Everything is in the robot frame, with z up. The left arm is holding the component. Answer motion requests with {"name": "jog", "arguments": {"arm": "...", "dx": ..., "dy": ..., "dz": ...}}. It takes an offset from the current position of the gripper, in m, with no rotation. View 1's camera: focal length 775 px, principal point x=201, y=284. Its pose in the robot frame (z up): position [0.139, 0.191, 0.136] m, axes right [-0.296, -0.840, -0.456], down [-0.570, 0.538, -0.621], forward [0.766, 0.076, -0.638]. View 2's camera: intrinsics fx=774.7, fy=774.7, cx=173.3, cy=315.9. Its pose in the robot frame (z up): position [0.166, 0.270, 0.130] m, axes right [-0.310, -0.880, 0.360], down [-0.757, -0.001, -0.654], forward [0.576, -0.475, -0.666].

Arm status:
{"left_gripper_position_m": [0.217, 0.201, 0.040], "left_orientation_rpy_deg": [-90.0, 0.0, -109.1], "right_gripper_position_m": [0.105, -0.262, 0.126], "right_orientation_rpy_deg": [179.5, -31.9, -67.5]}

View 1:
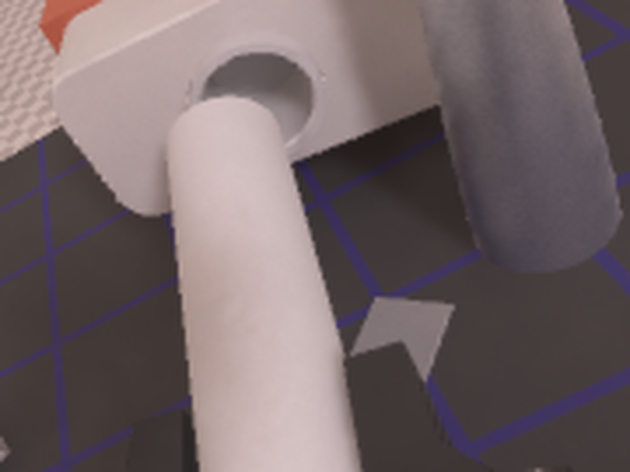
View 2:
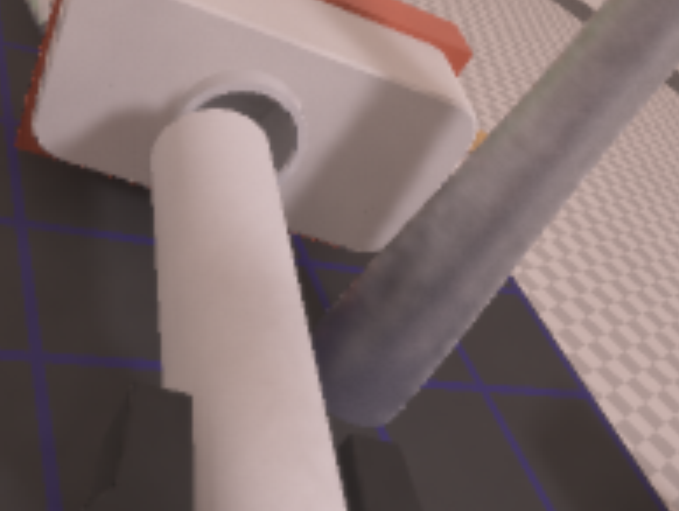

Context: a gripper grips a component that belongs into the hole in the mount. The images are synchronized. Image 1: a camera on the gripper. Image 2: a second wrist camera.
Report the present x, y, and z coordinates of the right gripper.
[0.105, -0.262, 0.126]
